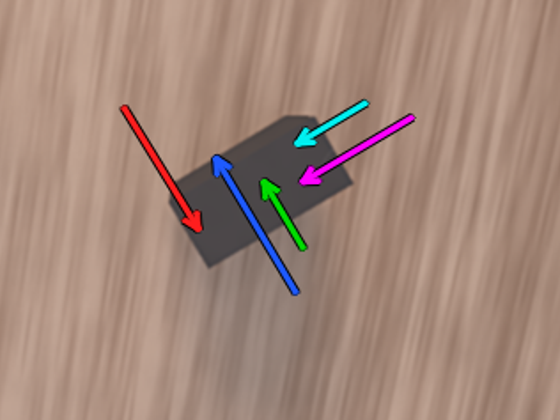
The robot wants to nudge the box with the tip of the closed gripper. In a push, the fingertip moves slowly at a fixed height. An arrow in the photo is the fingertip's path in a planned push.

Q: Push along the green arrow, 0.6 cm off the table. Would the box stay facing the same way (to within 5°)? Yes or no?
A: No
